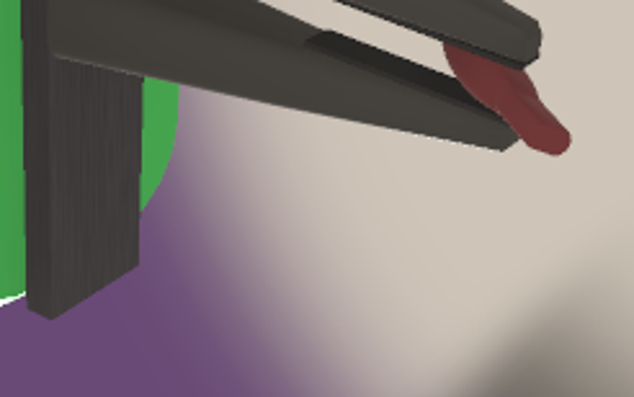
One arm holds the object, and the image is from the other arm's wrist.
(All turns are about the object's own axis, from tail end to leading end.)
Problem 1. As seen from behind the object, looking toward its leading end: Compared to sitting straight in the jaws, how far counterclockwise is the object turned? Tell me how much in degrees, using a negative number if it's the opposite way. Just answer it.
25

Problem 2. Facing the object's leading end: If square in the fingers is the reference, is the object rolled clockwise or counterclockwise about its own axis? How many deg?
25° clockwise

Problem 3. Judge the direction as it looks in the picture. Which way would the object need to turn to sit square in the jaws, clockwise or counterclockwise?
Counterclockwise

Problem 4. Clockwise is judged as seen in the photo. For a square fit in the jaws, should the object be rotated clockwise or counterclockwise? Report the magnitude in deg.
25° counterclockwise
